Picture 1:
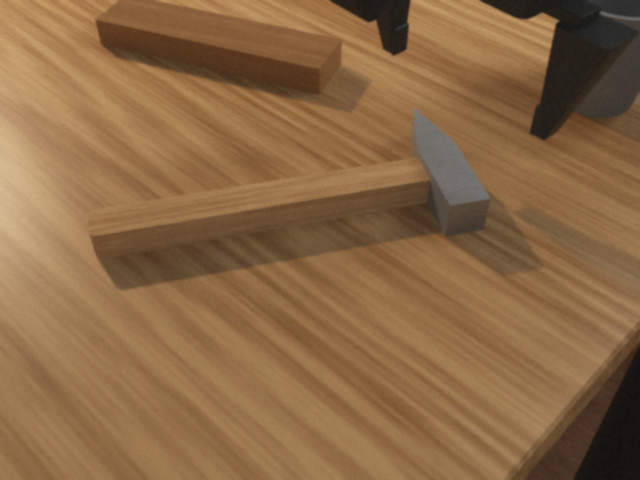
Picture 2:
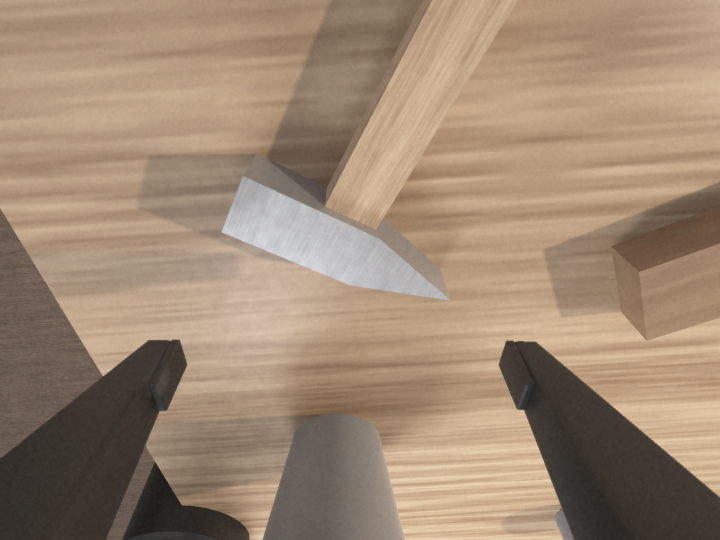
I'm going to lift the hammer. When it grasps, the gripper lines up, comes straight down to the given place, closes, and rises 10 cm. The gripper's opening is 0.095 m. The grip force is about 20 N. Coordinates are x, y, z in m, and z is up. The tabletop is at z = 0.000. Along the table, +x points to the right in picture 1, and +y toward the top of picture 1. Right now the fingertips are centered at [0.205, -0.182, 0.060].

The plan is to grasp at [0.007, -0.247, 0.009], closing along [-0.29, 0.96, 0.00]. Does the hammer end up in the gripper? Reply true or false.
false
